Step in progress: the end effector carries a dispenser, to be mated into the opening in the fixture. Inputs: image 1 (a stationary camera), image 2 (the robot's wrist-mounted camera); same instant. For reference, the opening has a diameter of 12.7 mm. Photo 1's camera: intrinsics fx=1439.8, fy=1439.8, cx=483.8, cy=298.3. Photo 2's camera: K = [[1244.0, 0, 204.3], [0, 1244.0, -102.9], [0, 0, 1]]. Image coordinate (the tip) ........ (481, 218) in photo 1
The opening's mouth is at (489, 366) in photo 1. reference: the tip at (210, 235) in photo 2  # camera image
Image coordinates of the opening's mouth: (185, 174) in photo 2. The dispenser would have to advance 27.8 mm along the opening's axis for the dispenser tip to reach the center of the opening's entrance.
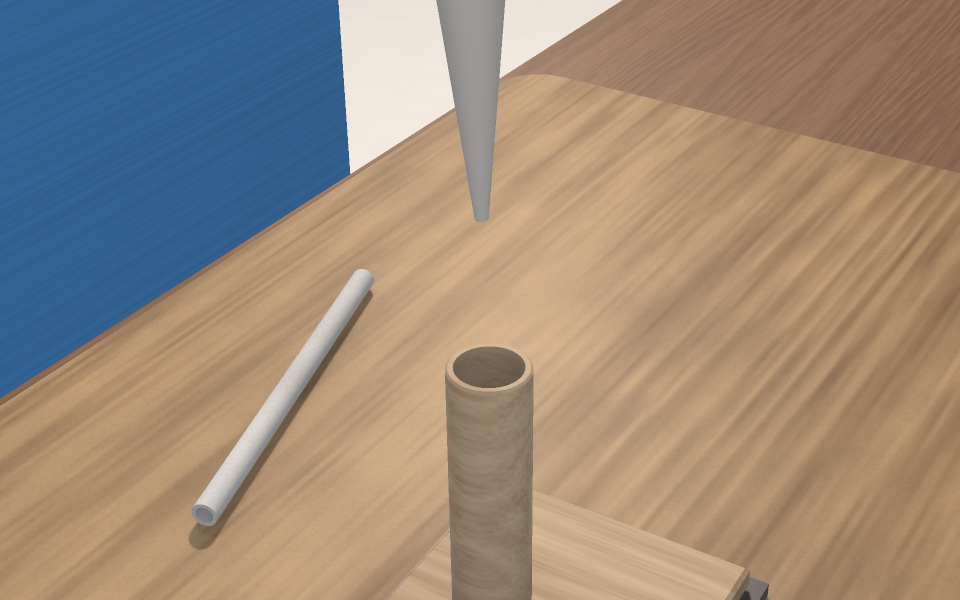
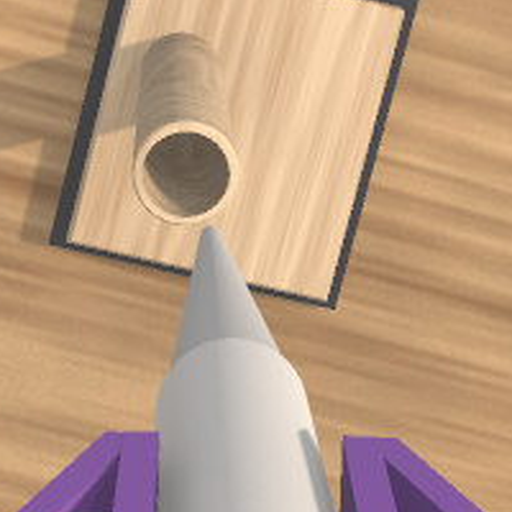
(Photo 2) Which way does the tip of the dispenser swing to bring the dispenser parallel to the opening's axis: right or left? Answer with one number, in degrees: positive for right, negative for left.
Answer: 0.5

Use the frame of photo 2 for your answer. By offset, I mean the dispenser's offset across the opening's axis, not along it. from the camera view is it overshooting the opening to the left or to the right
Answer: to the right

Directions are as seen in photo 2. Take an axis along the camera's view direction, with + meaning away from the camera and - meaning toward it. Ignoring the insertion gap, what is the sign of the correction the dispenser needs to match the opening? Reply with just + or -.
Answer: +

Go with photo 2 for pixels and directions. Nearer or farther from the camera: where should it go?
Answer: farther
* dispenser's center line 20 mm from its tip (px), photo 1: (476, 106)
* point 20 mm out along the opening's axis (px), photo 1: (487, 268)
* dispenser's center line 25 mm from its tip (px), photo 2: (220, 319)
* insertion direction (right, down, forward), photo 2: [-0.03, -0.11, 0.99]
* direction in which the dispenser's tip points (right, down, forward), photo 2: [-0.04, -0.07, 1.00]
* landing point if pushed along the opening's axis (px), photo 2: (203, 162)
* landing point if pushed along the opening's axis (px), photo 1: (483, 357)

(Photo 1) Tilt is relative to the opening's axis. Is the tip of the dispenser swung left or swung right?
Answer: It's swung right.

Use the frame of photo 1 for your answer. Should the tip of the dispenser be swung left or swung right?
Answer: It should be swung left.
